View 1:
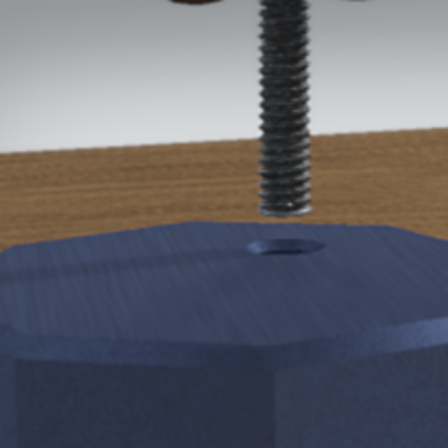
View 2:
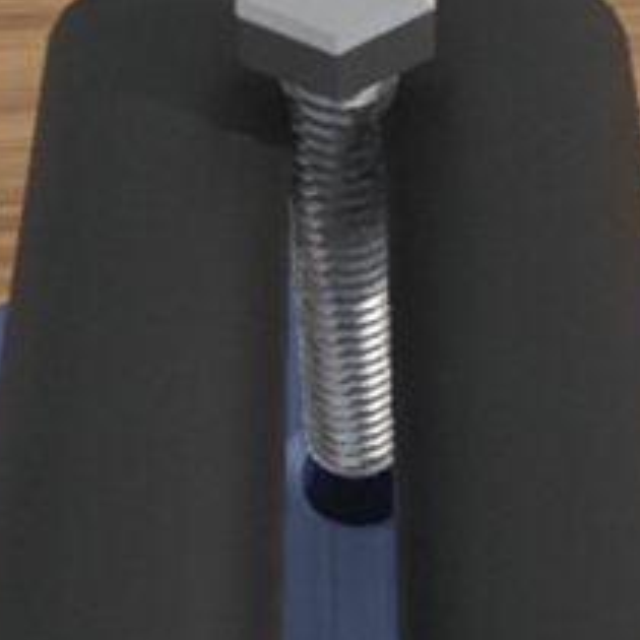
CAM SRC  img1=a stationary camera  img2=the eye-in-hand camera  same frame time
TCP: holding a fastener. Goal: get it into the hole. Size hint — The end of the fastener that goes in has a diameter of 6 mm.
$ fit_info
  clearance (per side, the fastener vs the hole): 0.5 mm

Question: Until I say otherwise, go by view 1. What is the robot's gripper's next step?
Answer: It's lined up and straight, so slide it straight in.
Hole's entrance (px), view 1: (284, 246)
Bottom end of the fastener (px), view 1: (284, 212)
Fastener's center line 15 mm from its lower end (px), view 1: (284, 76)
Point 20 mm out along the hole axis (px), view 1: (283, 66)
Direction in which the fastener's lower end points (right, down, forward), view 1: [0.06, 0.96, 0.29]
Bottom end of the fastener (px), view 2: (355, 436)
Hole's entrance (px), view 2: (357, 467)
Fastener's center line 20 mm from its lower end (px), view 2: (346, 229)
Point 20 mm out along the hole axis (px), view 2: (348, 266)
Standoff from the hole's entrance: 4.0 mm
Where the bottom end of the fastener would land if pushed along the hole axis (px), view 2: (357, 473)
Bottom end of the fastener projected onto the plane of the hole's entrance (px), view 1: (284, 247)
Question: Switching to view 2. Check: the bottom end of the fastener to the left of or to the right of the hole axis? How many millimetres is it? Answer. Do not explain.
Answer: 0.0 mm
